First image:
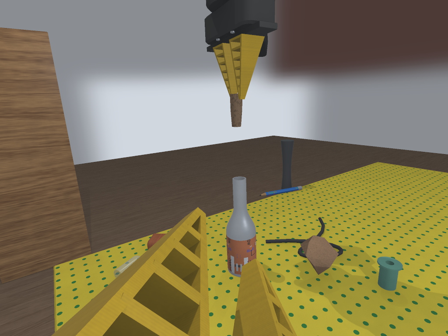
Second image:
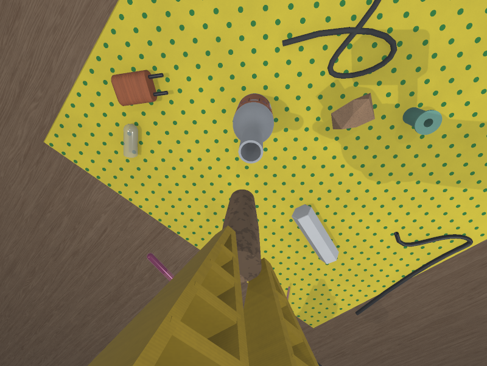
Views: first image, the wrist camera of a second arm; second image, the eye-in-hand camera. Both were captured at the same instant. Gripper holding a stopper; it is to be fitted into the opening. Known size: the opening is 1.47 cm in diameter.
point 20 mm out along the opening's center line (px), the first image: [238, 163]
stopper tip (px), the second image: [242, 199]
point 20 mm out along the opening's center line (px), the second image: [249, 163]
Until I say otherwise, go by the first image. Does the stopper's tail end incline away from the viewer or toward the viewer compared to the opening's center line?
toward
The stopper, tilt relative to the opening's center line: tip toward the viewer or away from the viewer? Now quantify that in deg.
away, 2°
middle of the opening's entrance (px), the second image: [250, 152]
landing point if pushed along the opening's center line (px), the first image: [238, 177]
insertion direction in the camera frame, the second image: [0.06, -0.46, 0.88]
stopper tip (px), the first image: [236, 126]
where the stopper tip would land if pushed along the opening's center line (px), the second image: [248, 148]
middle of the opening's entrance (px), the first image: [239, 178]
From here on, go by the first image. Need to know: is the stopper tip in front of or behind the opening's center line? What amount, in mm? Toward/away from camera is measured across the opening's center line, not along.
behind, 2.9 mm
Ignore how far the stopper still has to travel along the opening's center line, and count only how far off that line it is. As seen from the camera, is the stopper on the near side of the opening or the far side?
far
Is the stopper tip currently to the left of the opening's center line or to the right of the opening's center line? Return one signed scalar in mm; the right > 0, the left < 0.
-1.4
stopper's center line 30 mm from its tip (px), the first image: [236, 101]
